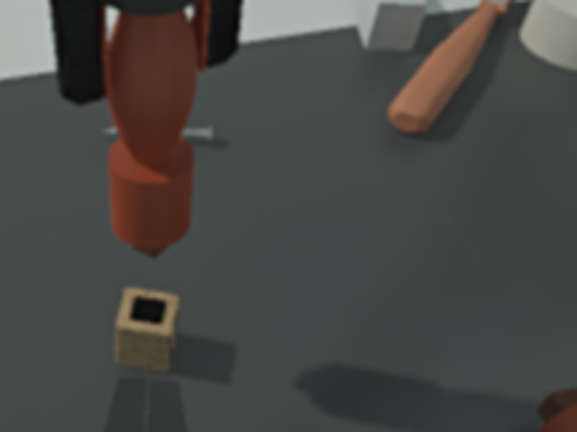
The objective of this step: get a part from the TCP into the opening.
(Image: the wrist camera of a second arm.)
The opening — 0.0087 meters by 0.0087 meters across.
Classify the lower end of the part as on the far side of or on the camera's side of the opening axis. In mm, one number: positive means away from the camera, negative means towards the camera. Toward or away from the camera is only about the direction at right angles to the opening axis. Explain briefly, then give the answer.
Tip at [151, 243], opening at [148, 310]
Gap along the axis ≈ 23.8 mm
Pushed straight in, it lands at [146, 313]
Its miss has a component of 3.7 px towards the camera
Scale that way ≈ 2.93 px/mm
Offset = 3.7 / 2.93 = 1.3 mm
=> -1.3
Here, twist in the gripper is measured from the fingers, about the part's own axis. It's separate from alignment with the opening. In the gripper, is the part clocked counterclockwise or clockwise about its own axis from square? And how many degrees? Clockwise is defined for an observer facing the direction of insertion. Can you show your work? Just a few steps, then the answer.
Across its tip, its midline runs from [137, 236] to [165, 251]
Square in the fingers, that would run from [143, 232] to [159, 254]
So it's rolled about 24° counterclockwise
=> counterclockwise, 24°
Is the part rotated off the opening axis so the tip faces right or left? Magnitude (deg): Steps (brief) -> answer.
Tip at [151, 243]
50 mm back along its center line: [151, 30]
If it were straight, that would be at [165, 29]
The difference has a component of 13.4 px left
At about 5.76 px/mm, that's 13.4 / 5.76 = 2.3 mm
Its tail end leans asin(2.3 / 50) = 3° that way, so its tip points right
=> right, 3°
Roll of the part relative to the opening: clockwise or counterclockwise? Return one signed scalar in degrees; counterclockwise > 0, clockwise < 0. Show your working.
Across its tip, its midline runs from [137, 236] to [165, 251]
Matched to the opening, that would run from [134, 241] to [168, 245]
So it's rolled about 28° clockwise
=> -28
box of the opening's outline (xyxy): [128, 295, 167, 325]
